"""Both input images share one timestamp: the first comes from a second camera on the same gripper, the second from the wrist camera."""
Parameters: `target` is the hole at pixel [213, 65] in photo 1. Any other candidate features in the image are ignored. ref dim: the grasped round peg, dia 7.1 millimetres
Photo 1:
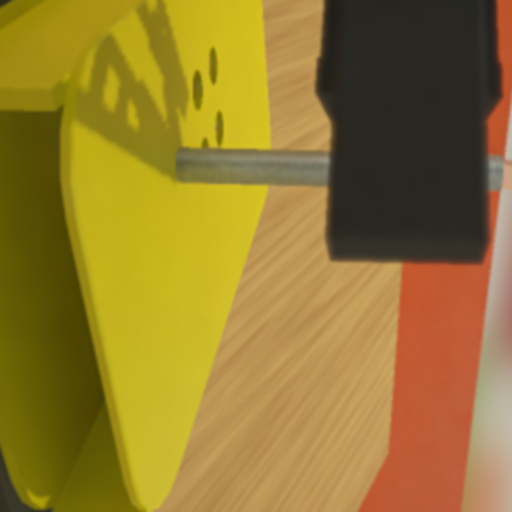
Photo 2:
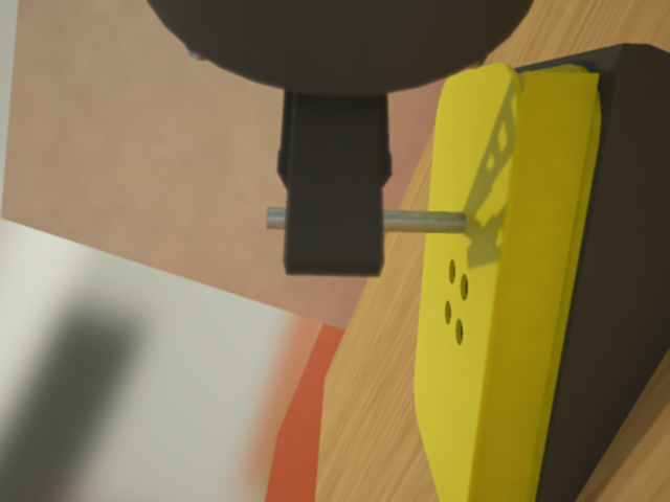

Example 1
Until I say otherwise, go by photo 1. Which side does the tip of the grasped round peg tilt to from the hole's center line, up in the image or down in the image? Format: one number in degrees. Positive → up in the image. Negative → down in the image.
0
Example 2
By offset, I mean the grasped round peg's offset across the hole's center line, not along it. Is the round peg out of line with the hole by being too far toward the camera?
Yes
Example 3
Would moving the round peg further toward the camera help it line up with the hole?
No
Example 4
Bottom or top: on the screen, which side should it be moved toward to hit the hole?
top
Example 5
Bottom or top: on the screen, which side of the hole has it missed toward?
bottom
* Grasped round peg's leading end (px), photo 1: (180, 165)
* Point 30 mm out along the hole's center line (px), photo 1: (344, 69)
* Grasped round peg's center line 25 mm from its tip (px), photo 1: (308, 168)
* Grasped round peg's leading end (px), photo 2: (462, 222)
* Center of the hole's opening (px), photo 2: (459, 331)
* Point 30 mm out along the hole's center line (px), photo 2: (367, 329)
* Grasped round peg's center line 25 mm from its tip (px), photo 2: (385, 221)
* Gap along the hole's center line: 0 mm
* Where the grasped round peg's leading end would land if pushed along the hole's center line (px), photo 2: (463, 222)
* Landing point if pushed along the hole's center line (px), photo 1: (179, 165)
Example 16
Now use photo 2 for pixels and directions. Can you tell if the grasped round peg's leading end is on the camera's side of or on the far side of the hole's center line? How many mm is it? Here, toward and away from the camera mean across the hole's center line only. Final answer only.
4 mm to the camera's side
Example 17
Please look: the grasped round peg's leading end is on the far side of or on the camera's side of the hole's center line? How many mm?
4 mm to the camera's side
